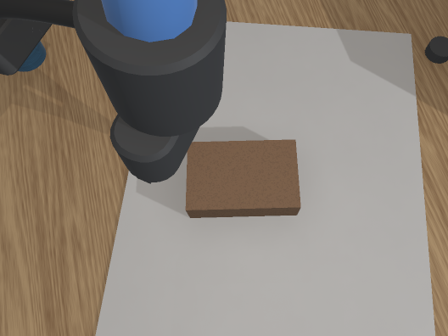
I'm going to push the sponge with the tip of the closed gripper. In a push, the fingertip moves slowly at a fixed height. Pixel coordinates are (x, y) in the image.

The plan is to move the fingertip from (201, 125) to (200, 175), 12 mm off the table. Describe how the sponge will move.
It slides, and turns counterclockwise by about 25° (seen from above).
